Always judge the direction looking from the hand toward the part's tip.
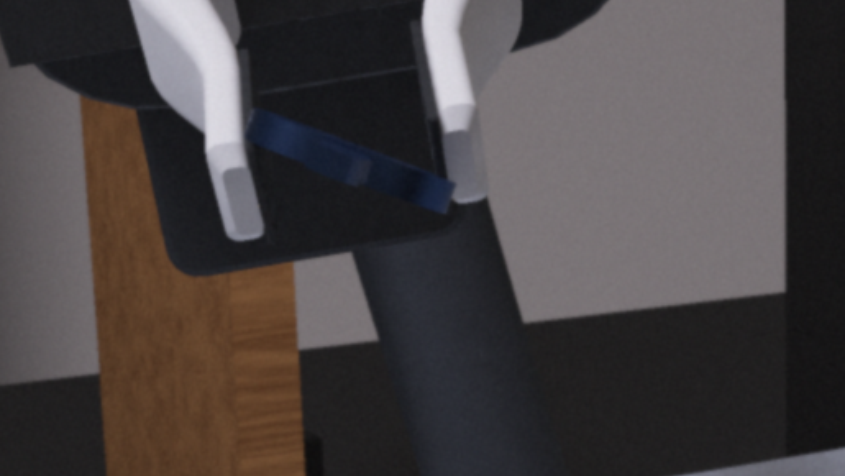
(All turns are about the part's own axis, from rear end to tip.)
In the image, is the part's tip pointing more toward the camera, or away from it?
Toward

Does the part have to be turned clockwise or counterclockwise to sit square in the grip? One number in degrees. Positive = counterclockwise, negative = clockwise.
-30

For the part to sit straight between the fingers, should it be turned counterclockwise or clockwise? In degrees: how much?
Clockwise, 30°
